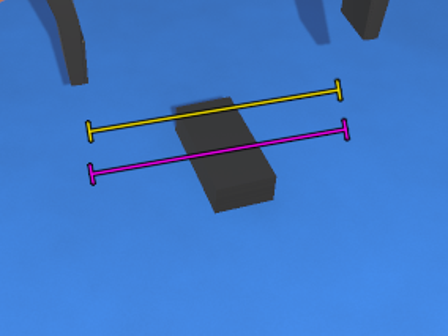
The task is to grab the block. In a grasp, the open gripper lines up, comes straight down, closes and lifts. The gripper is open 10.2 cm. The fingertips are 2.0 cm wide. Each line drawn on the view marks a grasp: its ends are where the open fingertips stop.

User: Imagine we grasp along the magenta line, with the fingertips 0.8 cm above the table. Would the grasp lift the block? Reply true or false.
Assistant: true
